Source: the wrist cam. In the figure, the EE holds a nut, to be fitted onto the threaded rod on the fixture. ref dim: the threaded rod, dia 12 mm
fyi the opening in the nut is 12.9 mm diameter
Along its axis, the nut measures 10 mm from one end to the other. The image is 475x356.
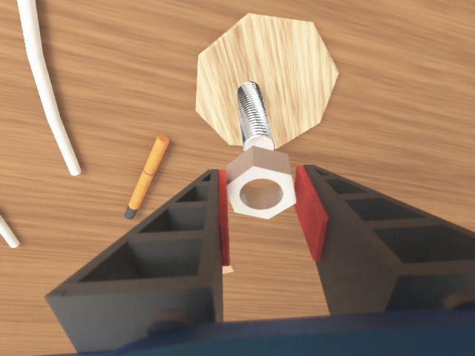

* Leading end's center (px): (260, 172)
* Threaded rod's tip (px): (259, 148)
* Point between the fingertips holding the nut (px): (260, 186)
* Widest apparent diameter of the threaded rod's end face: 31 px
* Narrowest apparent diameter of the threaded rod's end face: 25 px
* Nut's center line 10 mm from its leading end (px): (261, 194)
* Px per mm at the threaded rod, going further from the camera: 2.2
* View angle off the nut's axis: 40°
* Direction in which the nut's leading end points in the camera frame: [0.03, -0.66, 0.75]
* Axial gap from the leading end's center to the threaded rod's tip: 16 mm
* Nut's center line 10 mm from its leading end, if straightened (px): (264, 195)
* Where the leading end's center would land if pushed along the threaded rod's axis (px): (255, 142)
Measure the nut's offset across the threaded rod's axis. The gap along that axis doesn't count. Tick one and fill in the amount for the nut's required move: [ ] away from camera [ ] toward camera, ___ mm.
Away from camera, 3 mm
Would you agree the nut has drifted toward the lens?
Yes
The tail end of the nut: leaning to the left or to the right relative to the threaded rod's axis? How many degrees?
Left, 4°
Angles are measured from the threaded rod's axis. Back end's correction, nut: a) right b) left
a
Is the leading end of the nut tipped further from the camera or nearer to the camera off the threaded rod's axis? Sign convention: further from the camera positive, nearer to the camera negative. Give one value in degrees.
2
